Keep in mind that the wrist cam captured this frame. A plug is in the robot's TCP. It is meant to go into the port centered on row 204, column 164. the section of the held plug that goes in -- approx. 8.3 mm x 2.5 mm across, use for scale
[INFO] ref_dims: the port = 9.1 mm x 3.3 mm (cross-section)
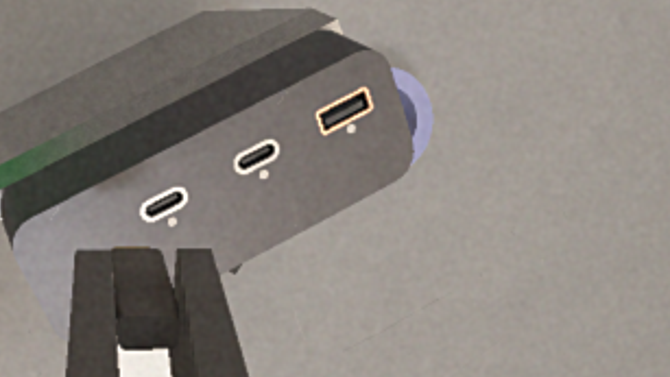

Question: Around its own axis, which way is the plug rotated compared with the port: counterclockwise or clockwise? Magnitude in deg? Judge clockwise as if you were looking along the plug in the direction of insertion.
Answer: 24° clockwise

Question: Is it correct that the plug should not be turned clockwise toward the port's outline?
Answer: Yes

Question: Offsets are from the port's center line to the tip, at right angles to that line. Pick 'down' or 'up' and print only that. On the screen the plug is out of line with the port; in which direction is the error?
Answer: down

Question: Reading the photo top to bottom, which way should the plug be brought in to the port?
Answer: Toward the top

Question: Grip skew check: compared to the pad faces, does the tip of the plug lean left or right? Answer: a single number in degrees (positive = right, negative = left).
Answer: 0

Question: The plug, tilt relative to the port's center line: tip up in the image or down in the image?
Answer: down

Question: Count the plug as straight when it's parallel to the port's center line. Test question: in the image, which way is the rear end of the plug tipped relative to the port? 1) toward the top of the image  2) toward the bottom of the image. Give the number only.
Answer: 1

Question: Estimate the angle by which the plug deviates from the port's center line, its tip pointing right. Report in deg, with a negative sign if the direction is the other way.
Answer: +11

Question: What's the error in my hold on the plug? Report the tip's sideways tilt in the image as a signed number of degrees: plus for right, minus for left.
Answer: 11°
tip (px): (131, 251)
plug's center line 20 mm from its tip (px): (139, 290)
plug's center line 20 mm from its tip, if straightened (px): (160, 298)
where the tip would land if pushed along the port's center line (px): (111, 219)
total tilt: 12°
